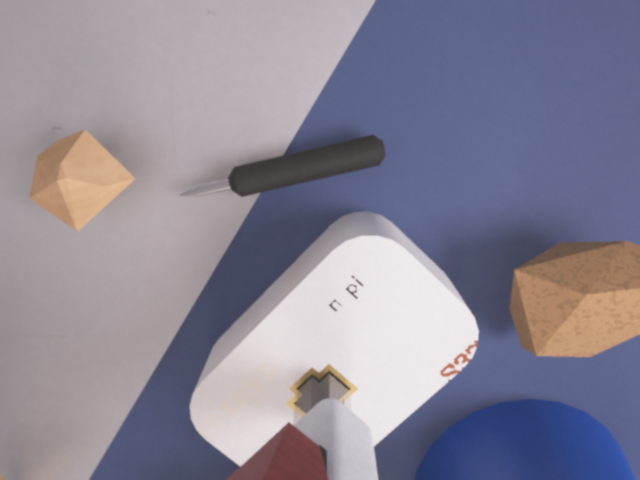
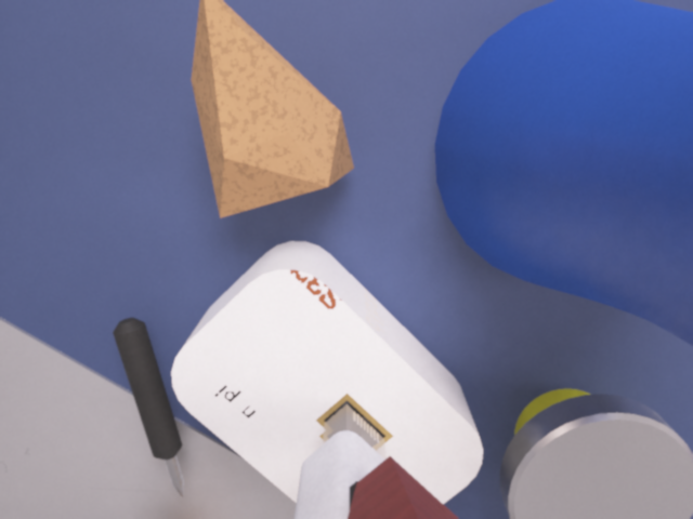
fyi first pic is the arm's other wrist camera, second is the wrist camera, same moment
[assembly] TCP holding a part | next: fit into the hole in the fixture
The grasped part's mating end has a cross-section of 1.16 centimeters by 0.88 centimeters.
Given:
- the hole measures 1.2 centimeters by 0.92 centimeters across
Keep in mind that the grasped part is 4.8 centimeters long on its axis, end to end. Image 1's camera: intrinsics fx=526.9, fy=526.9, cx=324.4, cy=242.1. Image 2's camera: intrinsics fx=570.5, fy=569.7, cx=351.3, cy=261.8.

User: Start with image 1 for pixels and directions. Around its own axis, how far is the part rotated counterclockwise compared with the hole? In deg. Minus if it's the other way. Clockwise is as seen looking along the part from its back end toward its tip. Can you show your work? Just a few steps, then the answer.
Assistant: Across its tip, its midline runs from (308, 386) to (336, 409)
Matched to the hole, that would run from (308, 386) to (336, 409)
So it's rolled about 0°
=> 0
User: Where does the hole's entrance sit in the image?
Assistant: (322, 396)
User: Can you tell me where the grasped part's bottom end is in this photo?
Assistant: (322, 398)
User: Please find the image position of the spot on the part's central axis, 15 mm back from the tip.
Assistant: (321, 440)
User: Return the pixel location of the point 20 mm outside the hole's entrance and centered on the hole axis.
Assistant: (321, 453)
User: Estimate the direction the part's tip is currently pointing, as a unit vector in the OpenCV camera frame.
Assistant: [0.00, -0.28, 0.96]
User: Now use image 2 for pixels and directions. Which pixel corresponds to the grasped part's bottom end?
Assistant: (354, 430)
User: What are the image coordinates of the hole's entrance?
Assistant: (354, 428)
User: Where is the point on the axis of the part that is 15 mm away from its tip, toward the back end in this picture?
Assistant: (354, 475)
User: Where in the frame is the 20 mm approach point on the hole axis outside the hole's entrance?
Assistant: (355, 490)
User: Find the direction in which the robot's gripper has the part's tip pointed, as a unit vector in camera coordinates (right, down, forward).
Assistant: [0.00, -0.28, 0.96]
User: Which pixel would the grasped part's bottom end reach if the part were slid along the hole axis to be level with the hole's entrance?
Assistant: (354, 428)
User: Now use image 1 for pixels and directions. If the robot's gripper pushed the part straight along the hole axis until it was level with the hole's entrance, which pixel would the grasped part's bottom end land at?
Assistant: (322, 395)
